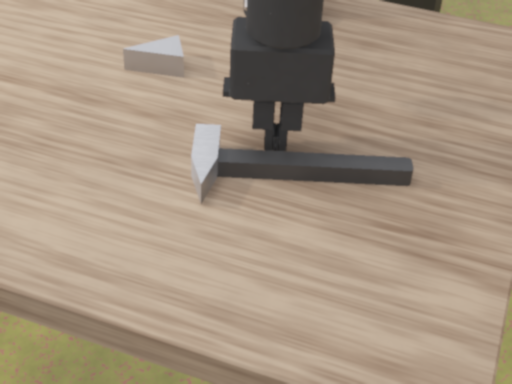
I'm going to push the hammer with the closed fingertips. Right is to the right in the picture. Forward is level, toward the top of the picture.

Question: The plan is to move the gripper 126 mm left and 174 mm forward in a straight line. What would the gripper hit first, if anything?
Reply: The triangular steel block
